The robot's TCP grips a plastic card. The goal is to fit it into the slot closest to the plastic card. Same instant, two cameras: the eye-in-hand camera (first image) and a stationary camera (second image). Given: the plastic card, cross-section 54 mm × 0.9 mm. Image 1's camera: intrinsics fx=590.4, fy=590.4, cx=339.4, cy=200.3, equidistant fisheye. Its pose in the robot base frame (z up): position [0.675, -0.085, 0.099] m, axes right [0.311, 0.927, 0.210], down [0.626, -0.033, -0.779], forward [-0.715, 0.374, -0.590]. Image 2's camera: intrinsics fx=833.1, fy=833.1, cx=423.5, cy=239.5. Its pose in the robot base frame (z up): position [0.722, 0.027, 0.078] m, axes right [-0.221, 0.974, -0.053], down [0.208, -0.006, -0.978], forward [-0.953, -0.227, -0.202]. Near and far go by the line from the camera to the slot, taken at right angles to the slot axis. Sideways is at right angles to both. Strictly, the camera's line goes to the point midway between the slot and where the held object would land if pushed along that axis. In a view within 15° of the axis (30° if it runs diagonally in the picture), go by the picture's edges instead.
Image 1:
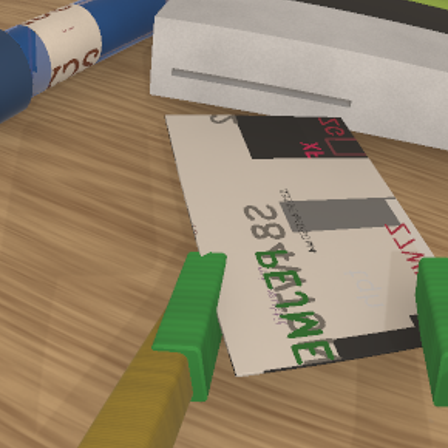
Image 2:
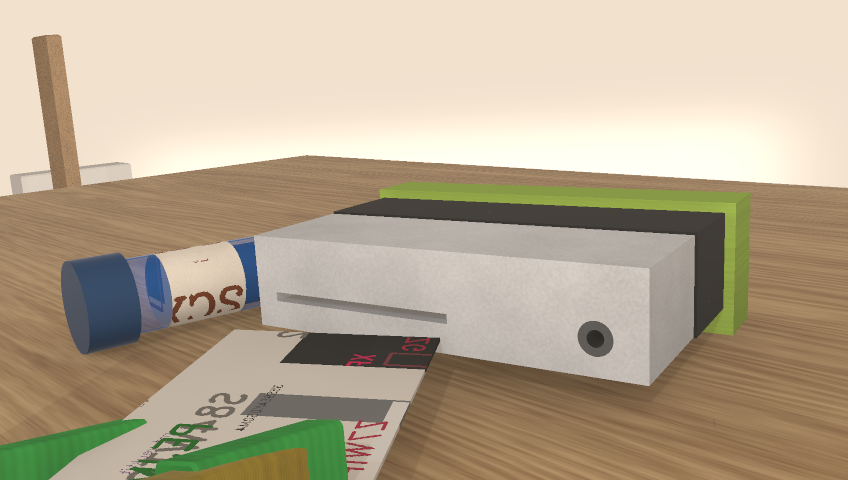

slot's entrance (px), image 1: (260, 87)
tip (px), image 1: (256, 116)
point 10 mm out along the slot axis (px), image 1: (256, 102)
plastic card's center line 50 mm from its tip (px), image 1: (311, 230)
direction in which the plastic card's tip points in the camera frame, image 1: [-0.36, -0.63, 0.69]
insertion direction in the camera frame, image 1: [0.02, -0.60, 0.80]
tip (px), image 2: (335, 334)
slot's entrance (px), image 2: (356, 307)
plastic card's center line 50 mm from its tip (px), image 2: (265, 417)
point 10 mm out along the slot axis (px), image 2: (332, 317)
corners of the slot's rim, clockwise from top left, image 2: (276, 292), (446, 314), (447, 324), (277, 300)
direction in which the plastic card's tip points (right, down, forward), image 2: [0.17, -0.21, 0.96]
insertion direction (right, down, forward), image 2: [0.53, -0.20, 0.82]
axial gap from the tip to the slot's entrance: 10 mm
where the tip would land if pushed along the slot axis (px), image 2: (359, 323)
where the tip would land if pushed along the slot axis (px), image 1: (261, 100)
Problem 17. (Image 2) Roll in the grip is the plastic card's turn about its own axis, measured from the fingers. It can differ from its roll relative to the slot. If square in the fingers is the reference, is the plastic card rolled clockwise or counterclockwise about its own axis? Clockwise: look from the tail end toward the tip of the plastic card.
clockwise
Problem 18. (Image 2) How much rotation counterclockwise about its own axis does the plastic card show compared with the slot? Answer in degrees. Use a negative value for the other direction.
-2
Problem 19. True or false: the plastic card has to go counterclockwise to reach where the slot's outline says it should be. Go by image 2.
True.
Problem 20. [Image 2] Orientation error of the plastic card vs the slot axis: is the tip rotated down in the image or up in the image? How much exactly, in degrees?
up, 10°
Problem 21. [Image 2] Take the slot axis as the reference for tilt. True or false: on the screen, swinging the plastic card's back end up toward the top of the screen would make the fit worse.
False
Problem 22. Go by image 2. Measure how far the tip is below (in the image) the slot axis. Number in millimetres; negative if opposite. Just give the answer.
4
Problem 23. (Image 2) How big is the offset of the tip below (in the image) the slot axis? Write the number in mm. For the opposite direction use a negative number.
4
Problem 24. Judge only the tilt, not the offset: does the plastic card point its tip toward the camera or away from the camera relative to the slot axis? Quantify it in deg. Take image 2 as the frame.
away, 20°
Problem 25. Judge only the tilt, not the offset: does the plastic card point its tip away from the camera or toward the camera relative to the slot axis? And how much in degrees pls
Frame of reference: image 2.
away, 20°
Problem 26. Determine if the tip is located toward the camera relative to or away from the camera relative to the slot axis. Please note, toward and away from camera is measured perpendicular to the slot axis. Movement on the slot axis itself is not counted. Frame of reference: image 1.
away
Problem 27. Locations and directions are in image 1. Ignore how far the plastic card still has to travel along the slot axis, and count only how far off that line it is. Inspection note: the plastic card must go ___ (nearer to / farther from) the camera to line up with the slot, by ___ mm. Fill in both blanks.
Nearer to, 4 mm
